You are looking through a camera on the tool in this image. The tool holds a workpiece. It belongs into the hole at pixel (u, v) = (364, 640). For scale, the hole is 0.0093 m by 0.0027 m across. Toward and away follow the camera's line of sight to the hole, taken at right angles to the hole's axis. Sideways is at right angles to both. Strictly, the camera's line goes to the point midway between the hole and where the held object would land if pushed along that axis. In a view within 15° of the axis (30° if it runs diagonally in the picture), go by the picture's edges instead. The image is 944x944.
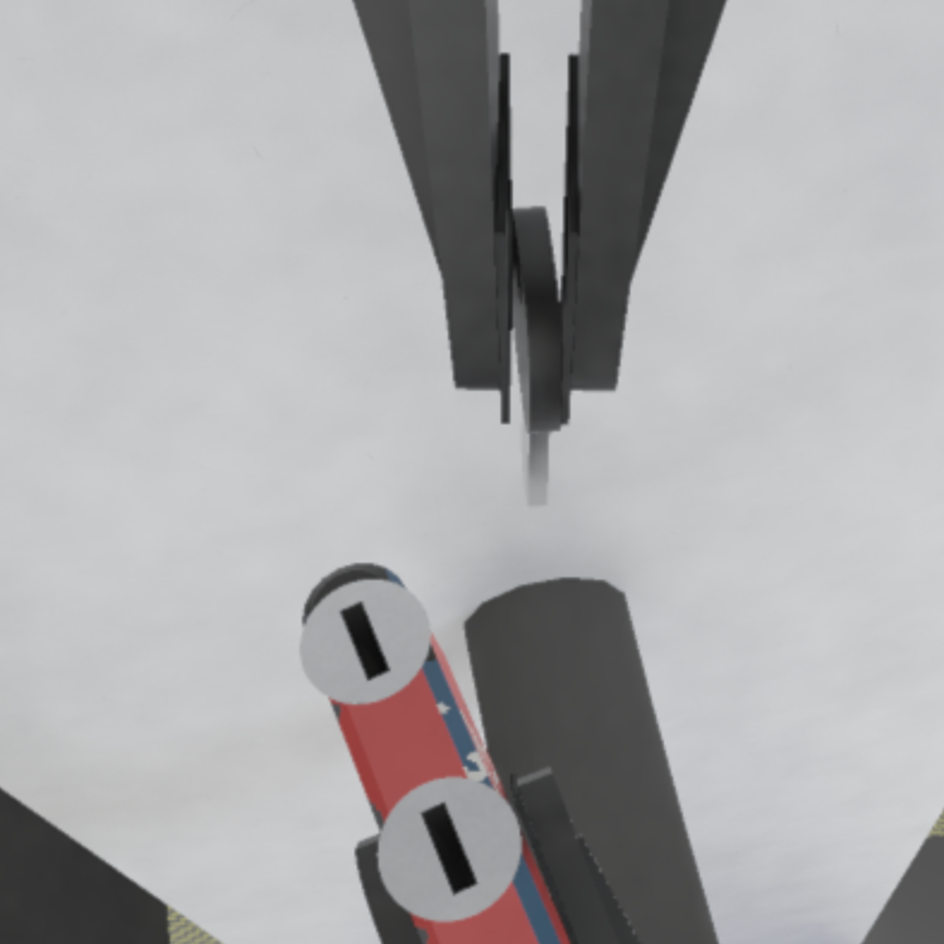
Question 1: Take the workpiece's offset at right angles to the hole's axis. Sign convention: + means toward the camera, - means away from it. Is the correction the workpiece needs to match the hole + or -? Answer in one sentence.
The correction is +.
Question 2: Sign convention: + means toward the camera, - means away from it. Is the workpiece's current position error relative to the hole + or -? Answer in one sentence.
The error is -.
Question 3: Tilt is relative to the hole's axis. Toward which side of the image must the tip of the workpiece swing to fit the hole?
Right
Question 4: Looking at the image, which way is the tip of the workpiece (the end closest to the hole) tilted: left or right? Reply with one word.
left
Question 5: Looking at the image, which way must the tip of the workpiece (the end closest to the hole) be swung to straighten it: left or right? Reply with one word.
right
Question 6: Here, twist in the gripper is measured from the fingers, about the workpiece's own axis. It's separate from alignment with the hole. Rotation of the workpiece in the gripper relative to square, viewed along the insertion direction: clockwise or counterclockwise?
Counterclockwise
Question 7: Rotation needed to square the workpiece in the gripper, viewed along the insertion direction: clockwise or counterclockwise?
Clockwise
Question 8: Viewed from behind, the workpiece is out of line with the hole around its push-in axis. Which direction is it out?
Clockwise
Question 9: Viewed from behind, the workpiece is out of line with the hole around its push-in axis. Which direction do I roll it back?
Counterclockwise
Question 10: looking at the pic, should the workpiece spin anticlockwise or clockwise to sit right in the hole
anticlockwise
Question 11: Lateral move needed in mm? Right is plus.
-23.9 mm
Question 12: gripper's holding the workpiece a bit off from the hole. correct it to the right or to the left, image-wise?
to the left
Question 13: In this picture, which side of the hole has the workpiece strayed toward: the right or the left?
It has strayed toward the right.
